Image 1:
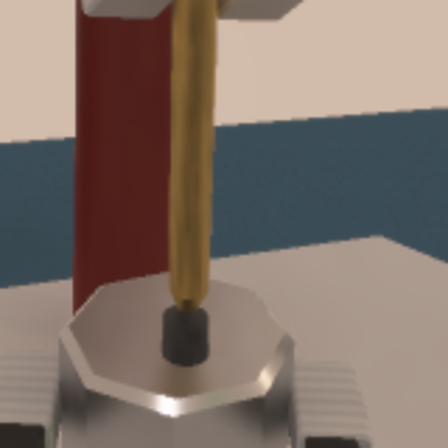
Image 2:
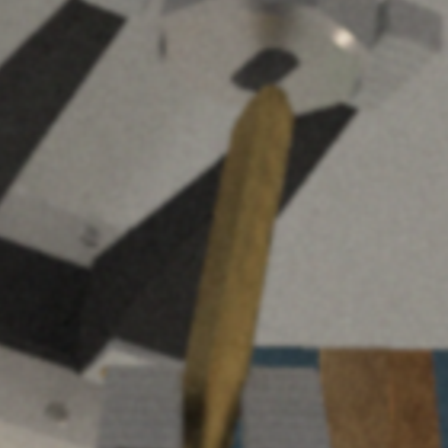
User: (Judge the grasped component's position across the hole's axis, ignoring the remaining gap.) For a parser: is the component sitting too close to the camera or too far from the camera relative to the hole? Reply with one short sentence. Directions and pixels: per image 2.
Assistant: It is too close to the camera.

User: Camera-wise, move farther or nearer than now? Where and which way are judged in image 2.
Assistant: Farther

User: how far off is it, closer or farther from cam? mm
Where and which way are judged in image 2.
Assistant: closer, 1.7 mm

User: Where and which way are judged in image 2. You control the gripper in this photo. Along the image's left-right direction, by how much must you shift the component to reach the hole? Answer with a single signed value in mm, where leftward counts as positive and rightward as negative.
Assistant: +1.0 mm

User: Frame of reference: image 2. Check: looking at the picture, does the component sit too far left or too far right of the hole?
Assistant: Too far right

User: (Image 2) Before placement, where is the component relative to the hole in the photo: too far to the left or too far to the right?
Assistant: It's too far to the right.

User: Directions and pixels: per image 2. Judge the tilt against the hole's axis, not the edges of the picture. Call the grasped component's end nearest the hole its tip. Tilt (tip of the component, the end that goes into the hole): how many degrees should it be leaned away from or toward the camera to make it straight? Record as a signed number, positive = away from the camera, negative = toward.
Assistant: 2°

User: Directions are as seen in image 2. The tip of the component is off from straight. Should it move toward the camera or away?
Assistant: away

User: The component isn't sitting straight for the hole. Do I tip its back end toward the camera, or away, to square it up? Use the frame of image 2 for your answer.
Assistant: Toward

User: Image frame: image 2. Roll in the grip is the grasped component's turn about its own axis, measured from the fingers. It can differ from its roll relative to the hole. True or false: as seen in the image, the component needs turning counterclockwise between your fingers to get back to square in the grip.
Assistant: True
